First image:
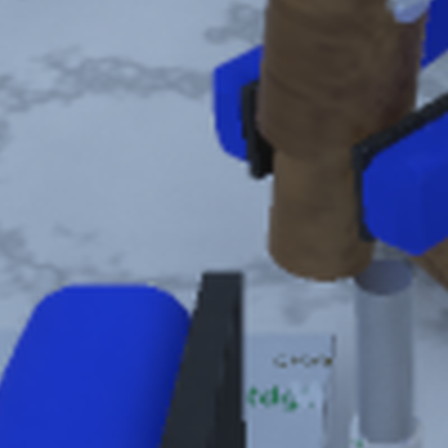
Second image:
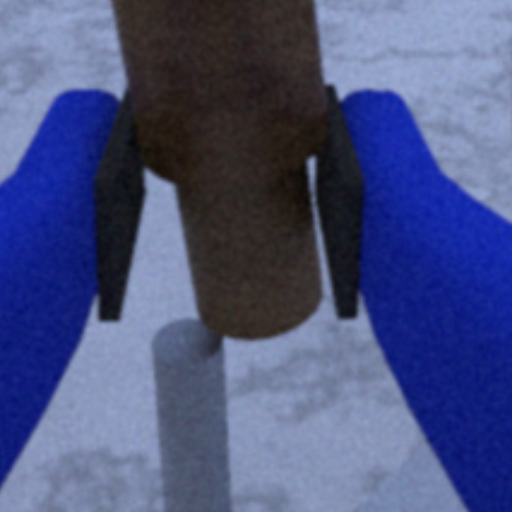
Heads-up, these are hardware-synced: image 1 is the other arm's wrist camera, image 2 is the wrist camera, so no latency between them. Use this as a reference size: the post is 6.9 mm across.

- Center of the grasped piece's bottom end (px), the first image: [321, 248]
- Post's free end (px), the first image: [383, 277]
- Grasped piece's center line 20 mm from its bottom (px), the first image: [336, 107]
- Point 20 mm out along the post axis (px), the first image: [381, 133]
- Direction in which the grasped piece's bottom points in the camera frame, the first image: [-0.13, 0.84, 0.53]
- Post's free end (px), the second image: [187, 340]
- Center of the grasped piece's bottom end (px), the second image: [260, 297]
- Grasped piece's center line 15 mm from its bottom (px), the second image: [239, 165]
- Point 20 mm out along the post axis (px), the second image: [176, 149]
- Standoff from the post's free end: 2.1 mm
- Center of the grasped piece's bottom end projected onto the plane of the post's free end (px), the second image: [260, 315]
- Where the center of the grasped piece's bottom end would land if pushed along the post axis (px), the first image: [321, 262]
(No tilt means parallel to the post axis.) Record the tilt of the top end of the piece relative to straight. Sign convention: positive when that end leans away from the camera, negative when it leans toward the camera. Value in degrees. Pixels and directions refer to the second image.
-3°
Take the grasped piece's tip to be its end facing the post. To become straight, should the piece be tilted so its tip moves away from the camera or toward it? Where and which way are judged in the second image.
It should be tilted so its tip moves toward the camera.
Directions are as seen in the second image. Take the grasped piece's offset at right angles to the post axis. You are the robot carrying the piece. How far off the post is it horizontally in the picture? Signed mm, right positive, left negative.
+7.2 mm
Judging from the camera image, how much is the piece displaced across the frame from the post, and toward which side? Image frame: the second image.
7.2 mm toward the right
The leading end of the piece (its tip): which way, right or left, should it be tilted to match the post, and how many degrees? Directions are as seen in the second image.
Left, 6°
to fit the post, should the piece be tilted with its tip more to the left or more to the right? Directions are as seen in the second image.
left
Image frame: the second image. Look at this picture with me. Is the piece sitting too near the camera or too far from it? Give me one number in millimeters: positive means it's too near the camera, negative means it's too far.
-3.0 mm
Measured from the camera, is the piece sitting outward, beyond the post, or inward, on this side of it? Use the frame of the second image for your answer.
Outward
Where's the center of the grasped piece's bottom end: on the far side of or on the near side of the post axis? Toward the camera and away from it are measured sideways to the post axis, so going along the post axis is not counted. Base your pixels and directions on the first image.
Far side
